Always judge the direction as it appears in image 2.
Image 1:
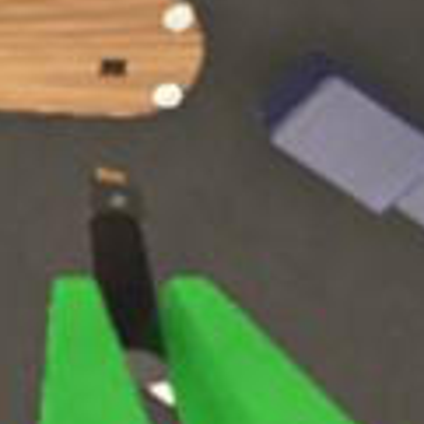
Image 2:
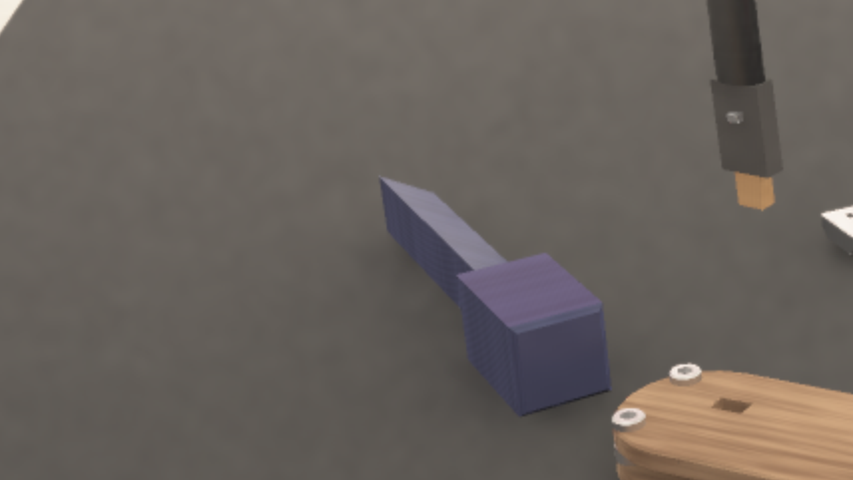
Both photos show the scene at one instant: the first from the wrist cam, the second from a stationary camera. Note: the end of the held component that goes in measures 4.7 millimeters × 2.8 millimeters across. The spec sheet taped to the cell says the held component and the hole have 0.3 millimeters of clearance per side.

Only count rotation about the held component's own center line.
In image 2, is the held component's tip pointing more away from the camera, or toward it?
away
